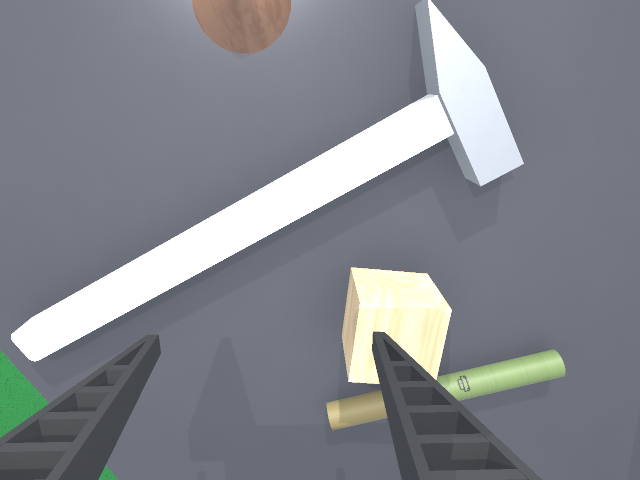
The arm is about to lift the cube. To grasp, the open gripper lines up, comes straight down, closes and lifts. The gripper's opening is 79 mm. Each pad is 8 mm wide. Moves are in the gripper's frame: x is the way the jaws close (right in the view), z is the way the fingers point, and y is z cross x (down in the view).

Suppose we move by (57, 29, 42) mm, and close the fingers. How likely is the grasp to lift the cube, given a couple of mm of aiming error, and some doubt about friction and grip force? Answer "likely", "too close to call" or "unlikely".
too close to call
